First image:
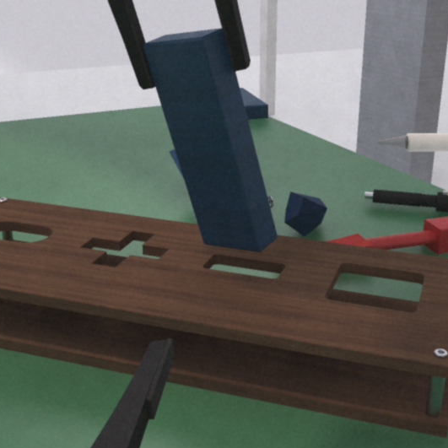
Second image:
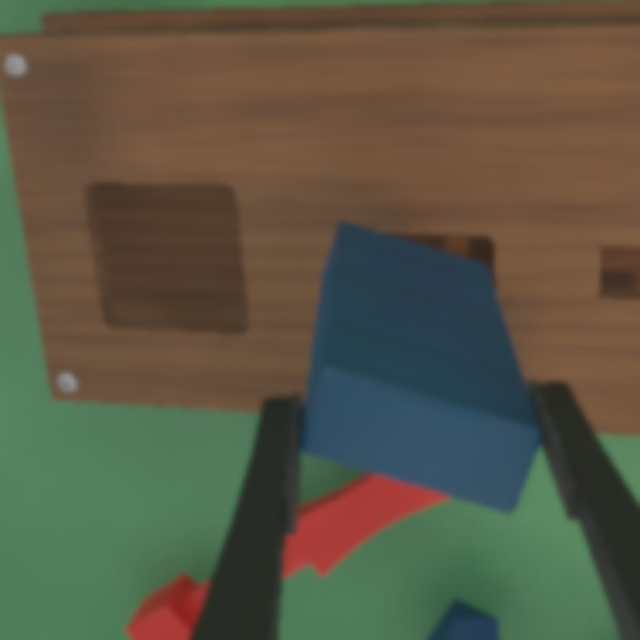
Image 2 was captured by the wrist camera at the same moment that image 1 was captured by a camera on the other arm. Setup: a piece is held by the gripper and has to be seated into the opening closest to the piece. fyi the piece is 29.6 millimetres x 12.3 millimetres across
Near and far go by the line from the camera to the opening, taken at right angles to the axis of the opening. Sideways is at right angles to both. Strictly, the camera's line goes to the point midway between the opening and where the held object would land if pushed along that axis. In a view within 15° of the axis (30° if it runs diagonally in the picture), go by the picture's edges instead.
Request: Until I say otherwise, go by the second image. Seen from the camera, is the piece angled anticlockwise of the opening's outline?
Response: No
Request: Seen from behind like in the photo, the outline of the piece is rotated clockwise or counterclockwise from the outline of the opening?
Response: clockwise
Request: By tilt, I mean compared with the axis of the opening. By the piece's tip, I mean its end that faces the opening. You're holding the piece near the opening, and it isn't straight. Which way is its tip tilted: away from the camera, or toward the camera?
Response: away
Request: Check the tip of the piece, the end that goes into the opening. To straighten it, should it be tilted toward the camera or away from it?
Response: Toward the camera
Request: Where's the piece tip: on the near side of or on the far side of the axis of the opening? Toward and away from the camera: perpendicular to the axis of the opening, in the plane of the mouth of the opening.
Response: near side
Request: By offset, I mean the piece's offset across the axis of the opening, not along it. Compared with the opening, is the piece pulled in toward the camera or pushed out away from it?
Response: Pulled in
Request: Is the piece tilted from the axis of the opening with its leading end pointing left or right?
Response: left
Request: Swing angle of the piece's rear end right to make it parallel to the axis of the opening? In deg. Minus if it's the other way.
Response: -8
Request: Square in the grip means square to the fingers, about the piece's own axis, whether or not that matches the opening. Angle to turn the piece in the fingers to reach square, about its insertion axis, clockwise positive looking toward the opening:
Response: -21°
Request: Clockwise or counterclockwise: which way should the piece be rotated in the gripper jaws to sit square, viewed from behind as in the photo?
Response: Counterclockwise
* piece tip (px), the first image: (240, 242)
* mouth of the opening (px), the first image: (244, 266)
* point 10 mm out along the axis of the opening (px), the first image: (244, 243)
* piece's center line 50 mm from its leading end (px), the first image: (206, 120)
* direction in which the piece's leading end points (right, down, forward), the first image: [0.23, 0.87, 0.43]
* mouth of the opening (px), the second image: (416, 266)
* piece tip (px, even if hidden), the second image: (404, 271)
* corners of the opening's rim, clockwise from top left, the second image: (338, 231), (494, 235), (496, 302), (343, 296)
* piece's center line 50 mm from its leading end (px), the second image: (412, 361)
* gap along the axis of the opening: 12 mm
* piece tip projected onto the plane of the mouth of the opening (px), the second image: (416, 247)
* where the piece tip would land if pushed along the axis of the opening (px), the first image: (240, 270)
